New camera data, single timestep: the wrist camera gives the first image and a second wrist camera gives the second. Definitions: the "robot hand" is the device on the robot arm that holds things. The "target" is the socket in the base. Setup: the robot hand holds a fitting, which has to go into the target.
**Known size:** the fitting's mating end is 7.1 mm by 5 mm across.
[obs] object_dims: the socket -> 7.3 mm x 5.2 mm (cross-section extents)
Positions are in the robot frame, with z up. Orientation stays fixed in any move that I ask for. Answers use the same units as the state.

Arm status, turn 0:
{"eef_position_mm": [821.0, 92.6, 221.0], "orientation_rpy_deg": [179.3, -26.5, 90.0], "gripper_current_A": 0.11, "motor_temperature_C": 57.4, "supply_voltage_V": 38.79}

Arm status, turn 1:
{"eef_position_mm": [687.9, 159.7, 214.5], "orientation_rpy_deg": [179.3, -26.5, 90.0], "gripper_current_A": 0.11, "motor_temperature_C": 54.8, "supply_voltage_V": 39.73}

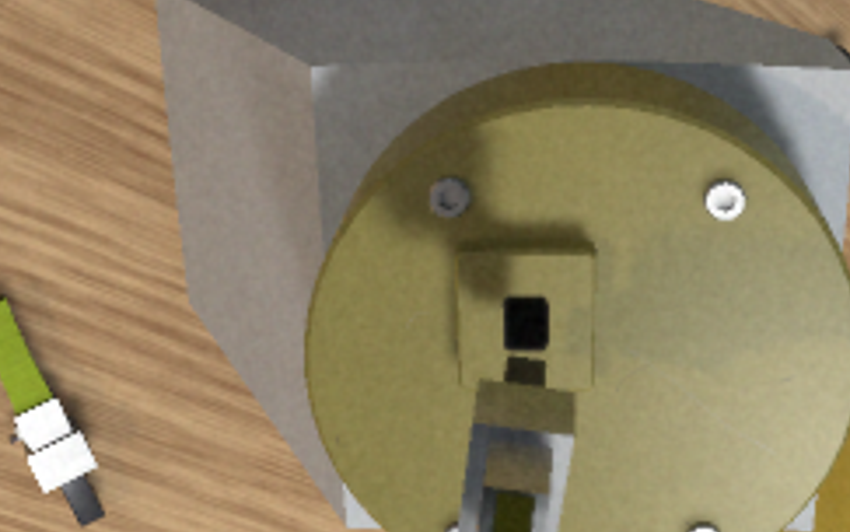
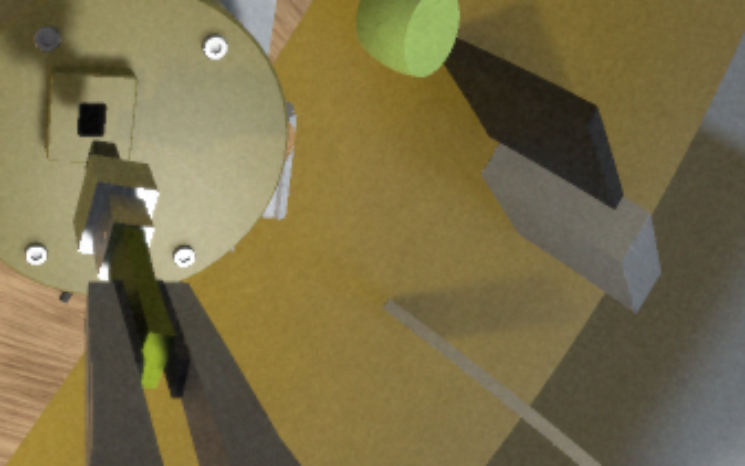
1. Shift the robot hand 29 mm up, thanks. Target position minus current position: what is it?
[0.0, 0.0, 29.0]

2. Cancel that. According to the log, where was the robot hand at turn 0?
[821.0, 92.6, 221.0]
